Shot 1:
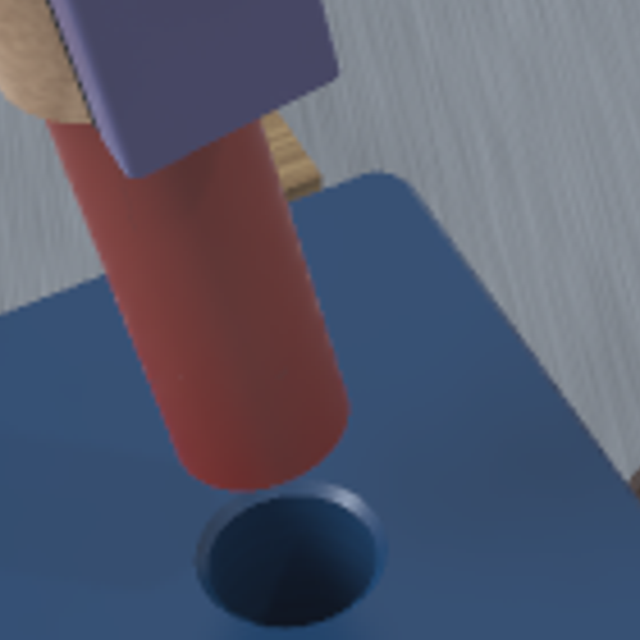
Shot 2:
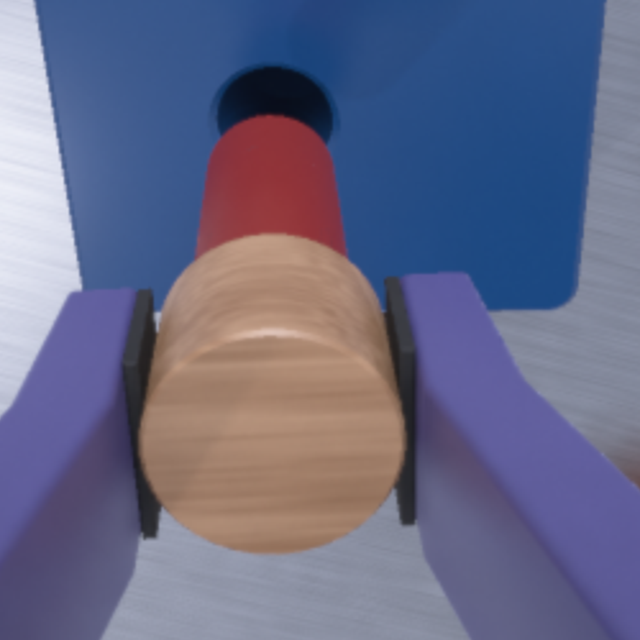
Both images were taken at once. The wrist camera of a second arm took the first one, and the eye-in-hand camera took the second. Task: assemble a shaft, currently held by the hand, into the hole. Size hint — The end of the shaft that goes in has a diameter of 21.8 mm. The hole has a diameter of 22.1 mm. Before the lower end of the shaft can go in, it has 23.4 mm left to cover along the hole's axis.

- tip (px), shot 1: (261, 423)
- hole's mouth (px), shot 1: (291, 553)
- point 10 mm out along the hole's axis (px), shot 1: (284, 500)
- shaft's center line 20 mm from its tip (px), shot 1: (218, 301)
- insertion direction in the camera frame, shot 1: [0.08, 0.51, 0.85]
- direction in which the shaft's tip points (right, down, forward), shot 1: [0.23, 0.52, 0.82]
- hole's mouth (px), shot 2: (274, 124)
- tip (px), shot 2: (270, 176)
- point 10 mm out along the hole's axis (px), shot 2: (270, 147)
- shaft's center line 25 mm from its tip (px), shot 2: (271, 234)
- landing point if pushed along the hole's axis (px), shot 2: (280, 118)
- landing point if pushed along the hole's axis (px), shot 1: (279, 550)
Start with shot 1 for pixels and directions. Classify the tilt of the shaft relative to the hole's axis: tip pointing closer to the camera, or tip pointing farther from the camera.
closer
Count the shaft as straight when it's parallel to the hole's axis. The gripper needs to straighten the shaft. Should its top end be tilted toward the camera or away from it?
toward
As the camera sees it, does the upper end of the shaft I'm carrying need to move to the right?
Yes
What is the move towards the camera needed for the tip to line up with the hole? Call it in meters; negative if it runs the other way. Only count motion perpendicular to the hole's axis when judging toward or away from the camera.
0.0008
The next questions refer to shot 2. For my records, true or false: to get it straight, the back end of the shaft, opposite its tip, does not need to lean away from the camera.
False
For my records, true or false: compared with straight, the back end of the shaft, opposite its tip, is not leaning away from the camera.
True
